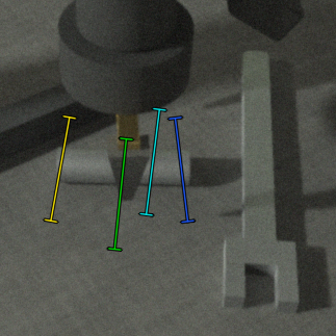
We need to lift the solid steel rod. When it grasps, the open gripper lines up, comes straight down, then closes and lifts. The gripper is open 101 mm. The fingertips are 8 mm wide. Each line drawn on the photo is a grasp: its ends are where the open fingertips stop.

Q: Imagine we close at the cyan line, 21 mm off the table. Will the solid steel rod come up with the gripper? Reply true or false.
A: false
